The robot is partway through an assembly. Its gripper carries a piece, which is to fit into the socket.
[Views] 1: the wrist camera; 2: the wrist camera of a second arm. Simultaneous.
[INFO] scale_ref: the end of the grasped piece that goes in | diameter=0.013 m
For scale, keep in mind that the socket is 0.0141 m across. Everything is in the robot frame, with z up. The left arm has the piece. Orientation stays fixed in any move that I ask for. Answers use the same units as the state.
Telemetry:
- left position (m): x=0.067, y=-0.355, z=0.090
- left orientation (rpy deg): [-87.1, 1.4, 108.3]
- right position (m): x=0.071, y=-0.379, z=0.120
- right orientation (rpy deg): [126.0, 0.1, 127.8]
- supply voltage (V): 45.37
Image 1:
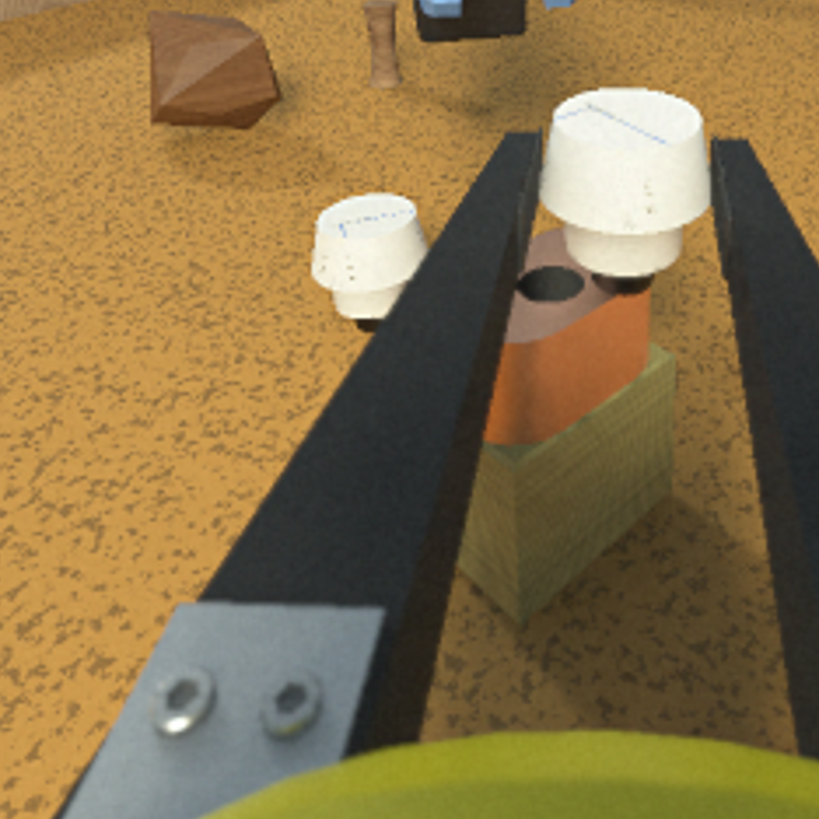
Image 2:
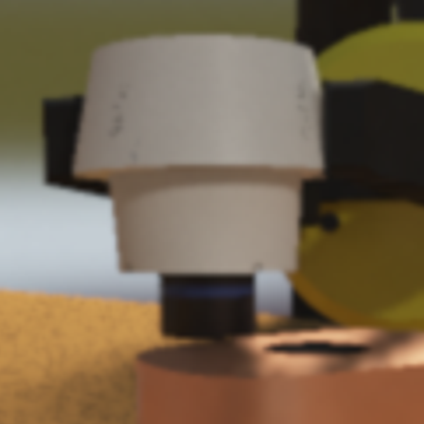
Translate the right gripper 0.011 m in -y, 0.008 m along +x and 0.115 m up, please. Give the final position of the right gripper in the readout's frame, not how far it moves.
x=0.079, y=-0.390, z=0.235
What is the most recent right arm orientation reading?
[126.0, 0.1, 127.8]
